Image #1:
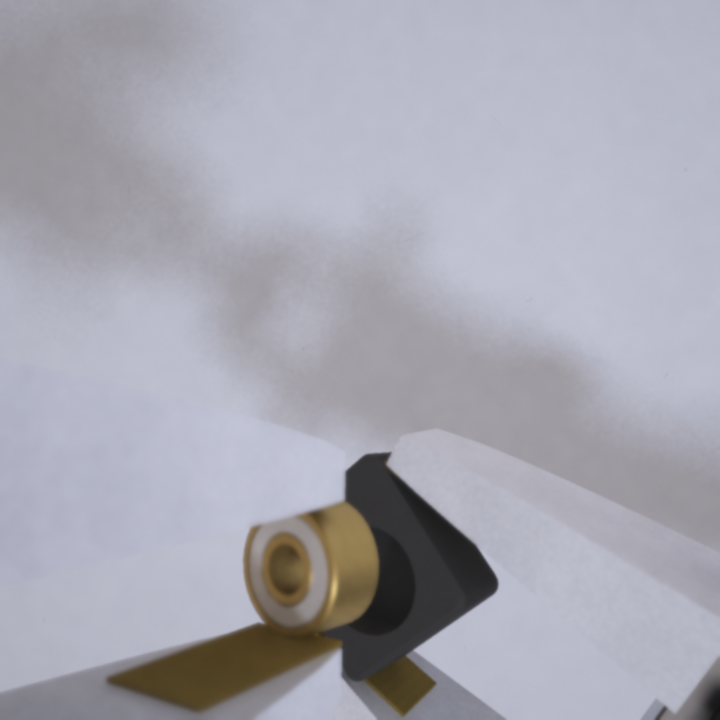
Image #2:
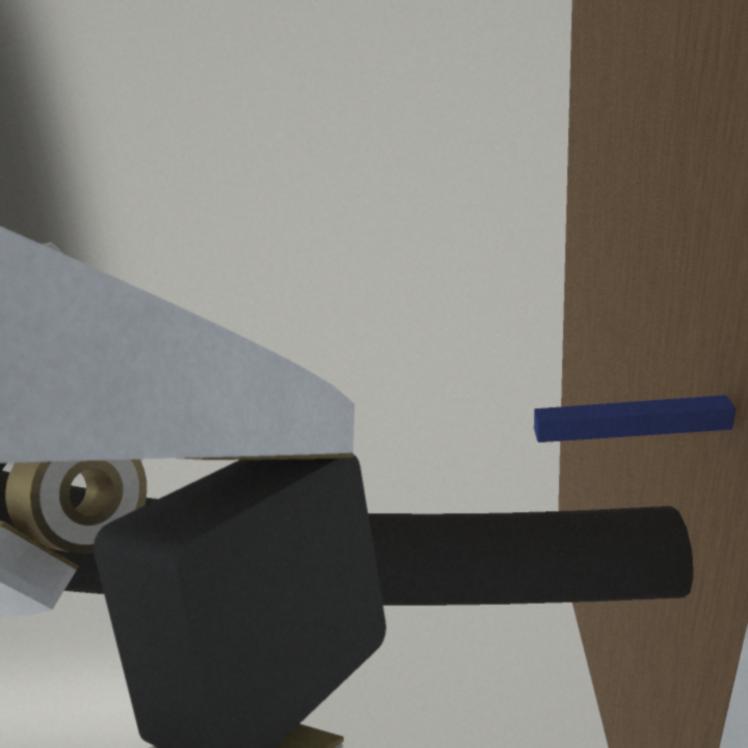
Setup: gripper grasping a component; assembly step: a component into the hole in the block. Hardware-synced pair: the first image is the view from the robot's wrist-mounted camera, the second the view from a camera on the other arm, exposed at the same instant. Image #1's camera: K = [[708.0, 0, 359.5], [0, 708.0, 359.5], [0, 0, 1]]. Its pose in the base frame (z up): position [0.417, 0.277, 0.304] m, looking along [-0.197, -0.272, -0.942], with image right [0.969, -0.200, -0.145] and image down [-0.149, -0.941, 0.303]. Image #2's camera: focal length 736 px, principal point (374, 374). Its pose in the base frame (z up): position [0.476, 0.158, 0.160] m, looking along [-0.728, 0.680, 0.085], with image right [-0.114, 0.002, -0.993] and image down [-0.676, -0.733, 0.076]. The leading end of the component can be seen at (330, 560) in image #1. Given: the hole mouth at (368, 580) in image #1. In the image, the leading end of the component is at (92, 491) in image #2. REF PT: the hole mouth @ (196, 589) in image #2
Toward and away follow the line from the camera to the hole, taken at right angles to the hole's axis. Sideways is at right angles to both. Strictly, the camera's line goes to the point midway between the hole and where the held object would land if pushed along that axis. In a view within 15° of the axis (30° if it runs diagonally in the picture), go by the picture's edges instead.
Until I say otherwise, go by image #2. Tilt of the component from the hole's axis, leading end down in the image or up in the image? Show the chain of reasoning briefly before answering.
Leading end at (92, 491)
10 mm back along its center line: (62, 489)
If it were straight, that would be at (56, 485)
The difference has a component of 2.2 px down in the image
At about 6.43 px/mm, that's 2.2 / 6.43 = 0.3 mm
Its back end leans asin(0.3 / 10) = 2° that way, so its leading end points up in the image
Final answer: up
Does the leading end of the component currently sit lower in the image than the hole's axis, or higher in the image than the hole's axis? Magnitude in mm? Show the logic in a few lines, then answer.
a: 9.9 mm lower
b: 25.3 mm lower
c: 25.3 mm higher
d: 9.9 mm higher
Leading end at (92, 491), hole at (196, 589)
Gap along the axis ≈ 23.1 mm
Pushed straight in, it lands at (191, 509)
Its miss has a component of 76.7 px up in the image
Scale that way ≈ 7.77 px/mm
Offset = 76.7 / 7.77 = 9.9 mm
Final answer: d
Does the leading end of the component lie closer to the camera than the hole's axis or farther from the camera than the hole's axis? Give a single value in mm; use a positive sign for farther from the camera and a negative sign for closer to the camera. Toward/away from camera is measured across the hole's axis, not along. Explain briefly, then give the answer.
Image #2: leading end at (92, 491), hole at (196, 589)
Image #1: leading end at (330, 560), hole at (368, 580)
Let g be the gap along the axis, d the offset away from image #2's camera, and s the offset downward in image #2
s ≈ -9.9 mm
In image #2 it looks 19.5 mm out along the axis: 0.68 g - 0.74 d - 0.05 s = 19.5
In image #1 it looks 4.5 mm out along the axis: 0.55 g + 0.64 d + 0.54 s = 4.5
Solving: g = 23.1 mm, d = -4.5 mm
Final answer: -4.5
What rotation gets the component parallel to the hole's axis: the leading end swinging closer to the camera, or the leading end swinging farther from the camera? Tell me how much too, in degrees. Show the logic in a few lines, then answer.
Leading end at (92, 491)
10 mm back along its center line: (62, 489)
If it were straight, that would be at (56, 485)
The difference has a component of 7.1 px farther from the camera
At about 5.66 px/mm, that's 7.1 / 5.66 = 1.3 mm
Its back end leans asin(1.3 / 10) = 7° that way, so its leading end points closer to the camera
Final answer: 7 degrees farther
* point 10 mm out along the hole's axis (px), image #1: (337, 591)
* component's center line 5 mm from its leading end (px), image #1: (306, 564)
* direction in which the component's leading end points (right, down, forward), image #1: [0.64, 0.08, 0.77]
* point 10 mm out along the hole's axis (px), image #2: (150, 576)
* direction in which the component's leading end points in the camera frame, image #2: [0.73, -0.07, -0.68]
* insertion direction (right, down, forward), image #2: [0.80, 0.01, -0.60]
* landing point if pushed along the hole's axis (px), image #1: (404, 539)
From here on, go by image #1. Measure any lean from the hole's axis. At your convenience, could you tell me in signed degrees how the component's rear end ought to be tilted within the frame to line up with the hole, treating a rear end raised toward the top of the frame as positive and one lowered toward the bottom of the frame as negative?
-3°
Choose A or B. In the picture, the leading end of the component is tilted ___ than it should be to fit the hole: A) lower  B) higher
A
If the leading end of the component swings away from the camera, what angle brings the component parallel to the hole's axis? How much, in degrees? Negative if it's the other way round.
7
